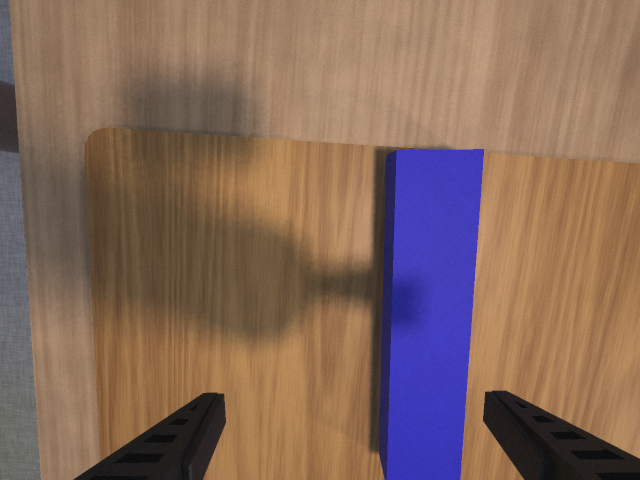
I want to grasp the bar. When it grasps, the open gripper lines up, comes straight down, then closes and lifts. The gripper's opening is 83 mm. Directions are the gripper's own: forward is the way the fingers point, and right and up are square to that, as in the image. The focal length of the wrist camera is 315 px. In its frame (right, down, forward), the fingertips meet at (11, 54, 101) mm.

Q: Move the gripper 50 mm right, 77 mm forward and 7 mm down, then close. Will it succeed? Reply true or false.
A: true

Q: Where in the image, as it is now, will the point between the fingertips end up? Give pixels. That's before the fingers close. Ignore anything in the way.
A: (427, 324)

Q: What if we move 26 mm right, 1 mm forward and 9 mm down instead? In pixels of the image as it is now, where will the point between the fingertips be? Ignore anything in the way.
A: (432, 427)

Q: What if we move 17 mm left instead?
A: (300, 406)
